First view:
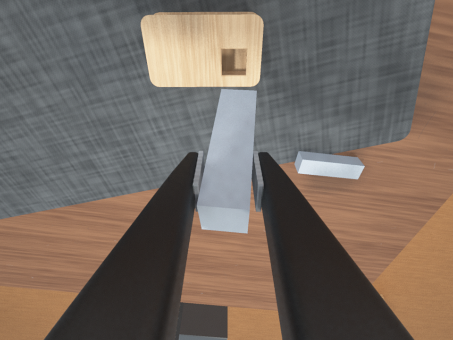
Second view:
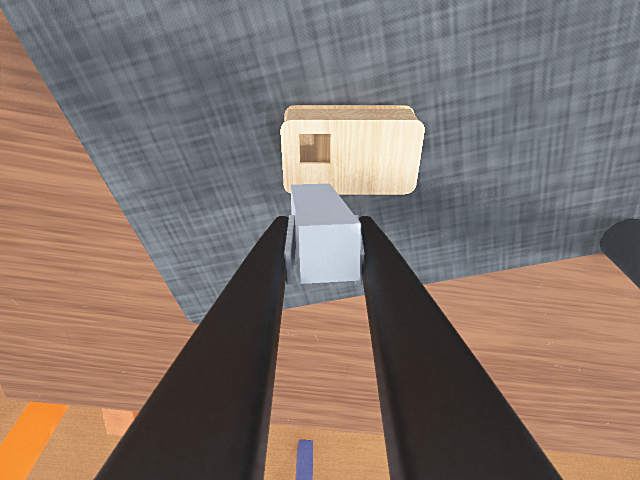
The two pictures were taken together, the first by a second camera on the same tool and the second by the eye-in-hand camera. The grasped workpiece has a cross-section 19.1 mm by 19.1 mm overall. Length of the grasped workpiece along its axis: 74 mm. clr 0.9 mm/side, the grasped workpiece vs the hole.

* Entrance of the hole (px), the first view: (234, 62)
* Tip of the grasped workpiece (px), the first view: (238, 104)
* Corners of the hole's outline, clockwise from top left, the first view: (221, 49), (247, 48), (246, 75), (221, 75)
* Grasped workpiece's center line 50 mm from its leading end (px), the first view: (229, 172)
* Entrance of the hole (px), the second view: (314, 149)
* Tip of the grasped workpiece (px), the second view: (310, 203)
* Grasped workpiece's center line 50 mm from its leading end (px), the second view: (321, 232)
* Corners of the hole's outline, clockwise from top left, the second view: (298, 134), (330, 134), (329, 163), (299, 163)
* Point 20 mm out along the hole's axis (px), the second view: (314, 160)
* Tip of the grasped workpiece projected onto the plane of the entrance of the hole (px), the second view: (313, 142)
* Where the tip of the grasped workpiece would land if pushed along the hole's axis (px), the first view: (235, 68)

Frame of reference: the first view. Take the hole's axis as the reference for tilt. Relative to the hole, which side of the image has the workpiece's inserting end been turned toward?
Right

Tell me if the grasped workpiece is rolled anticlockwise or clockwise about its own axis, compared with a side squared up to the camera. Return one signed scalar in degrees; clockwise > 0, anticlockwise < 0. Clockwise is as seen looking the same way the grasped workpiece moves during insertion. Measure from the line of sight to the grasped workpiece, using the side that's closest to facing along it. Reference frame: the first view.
-5

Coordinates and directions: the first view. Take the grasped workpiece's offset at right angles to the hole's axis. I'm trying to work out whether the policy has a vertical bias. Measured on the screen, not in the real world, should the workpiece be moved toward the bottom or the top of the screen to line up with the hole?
Top

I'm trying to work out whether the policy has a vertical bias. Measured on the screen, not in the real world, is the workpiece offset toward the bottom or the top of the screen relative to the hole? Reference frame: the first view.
Bottom

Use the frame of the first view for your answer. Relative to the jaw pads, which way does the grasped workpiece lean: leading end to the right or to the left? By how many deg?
Right, 6°

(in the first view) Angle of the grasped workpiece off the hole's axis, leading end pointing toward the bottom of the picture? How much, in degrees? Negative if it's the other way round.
-16

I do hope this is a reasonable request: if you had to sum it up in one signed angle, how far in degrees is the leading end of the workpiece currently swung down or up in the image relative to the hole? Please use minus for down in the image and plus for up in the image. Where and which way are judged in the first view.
+16°

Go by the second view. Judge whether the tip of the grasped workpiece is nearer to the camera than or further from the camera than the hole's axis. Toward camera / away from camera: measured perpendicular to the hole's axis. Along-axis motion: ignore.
Nearer

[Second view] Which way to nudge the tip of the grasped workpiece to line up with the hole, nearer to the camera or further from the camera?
Further

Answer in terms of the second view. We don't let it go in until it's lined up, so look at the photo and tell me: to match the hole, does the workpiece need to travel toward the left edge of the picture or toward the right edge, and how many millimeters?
Toward the right edge, 1.2 mm

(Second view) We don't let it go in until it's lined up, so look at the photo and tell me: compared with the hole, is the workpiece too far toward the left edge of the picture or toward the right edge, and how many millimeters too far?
Toward the left edge, 1.2 mm

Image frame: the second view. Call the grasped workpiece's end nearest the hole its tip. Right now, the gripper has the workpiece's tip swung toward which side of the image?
Left

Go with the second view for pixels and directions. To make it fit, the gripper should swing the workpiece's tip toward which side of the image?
Right
